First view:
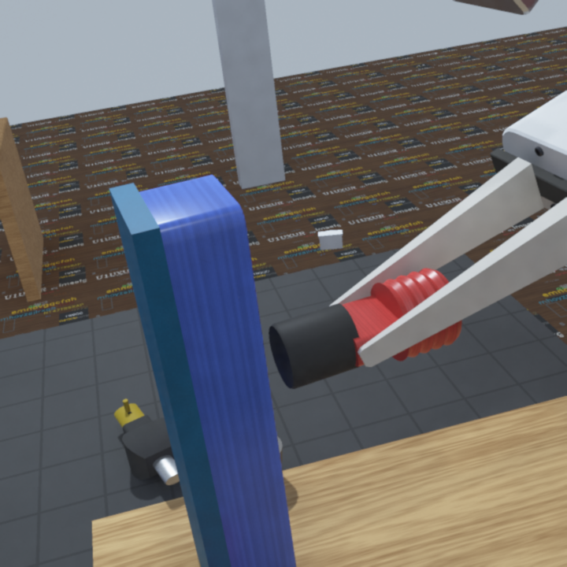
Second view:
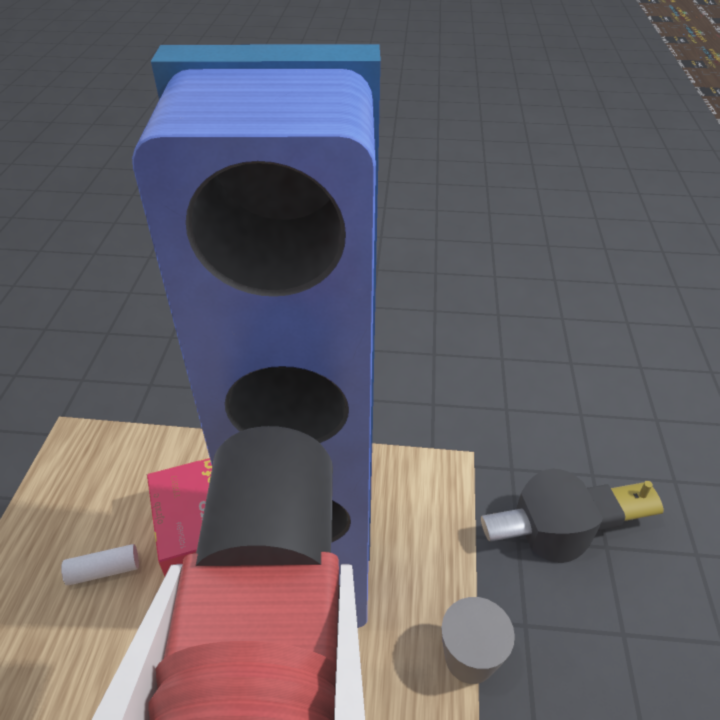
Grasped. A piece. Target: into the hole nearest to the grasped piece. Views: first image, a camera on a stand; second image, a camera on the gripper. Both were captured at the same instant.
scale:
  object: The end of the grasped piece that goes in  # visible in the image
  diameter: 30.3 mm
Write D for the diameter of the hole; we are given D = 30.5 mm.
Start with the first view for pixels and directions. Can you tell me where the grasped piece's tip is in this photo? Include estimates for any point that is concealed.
[280, 357]

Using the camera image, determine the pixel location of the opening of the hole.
[250, 349]

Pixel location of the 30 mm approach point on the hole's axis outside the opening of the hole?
[313, 329]

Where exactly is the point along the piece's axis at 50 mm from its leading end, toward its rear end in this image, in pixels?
[381, 324]

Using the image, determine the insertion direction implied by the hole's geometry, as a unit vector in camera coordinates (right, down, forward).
[-0.93, 0.26, -0.26]

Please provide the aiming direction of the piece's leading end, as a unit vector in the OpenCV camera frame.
[-0.93, 0.28, -0.26]

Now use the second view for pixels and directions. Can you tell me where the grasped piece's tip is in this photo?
[273, 462]

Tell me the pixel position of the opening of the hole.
[287, 409]

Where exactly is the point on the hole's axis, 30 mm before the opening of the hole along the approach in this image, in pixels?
[277, 508]

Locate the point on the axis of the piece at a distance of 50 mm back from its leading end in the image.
[253, 662]

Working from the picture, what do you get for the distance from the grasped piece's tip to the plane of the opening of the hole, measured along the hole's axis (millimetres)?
12.1 mm

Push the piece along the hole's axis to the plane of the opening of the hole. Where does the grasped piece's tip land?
[277, 426]

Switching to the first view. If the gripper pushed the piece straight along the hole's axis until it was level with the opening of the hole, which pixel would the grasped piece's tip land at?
[254, 365]

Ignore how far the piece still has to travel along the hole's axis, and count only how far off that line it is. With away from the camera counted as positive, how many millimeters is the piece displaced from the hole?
1.4 mm

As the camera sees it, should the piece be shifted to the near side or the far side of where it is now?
the near side

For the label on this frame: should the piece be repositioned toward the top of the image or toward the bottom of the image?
Top

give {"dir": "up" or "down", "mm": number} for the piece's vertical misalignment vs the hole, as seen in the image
{"dir": "down", "mm": 7.3}

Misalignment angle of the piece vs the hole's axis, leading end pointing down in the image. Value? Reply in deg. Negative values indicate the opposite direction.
1

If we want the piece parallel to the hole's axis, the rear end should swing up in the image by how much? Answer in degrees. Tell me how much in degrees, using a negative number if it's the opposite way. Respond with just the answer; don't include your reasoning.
-1
